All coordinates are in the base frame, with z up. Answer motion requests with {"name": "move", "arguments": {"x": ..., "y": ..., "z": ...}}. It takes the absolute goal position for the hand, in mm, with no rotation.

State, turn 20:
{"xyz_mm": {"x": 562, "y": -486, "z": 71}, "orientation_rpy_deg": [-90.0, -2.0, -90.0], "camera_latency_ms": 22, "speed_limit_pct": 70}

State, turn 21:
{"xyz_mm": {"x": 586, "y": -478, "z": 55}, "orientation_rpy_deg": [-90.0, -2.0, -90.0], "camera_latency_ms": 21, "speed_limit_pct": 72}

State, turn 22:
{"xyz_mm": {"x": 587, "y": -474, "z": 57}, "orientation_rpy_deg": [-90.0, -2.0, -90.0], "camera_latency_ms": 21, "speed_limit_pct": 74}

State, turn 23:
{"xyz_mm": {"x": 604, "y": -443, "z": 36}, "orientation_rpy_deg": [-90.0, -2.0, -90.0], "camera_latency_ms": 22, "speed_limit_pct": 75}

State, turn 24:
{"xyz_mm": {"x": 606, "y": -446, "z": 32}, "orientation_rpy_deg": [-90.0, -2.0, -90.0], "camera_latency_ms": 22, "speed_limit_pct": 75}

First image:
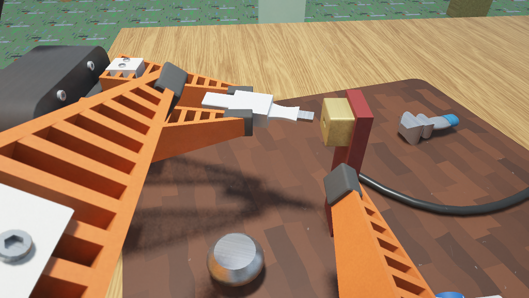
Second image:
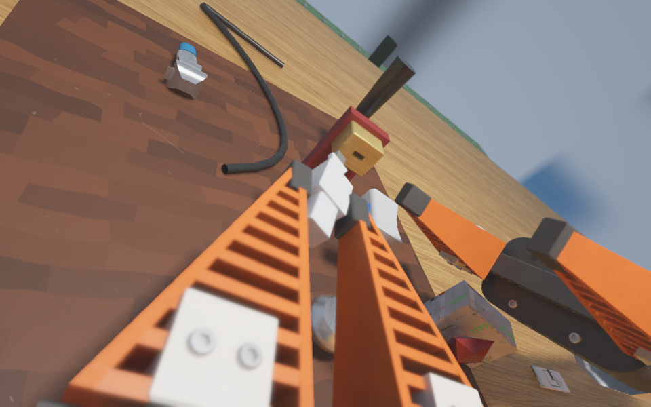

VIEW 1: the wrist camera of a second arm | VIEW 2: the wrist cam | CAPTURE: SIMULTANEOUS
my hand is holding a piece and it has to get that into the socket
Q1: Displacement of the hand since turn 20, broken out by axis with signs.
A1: {"x": 44, "y": 40, "z": -39}
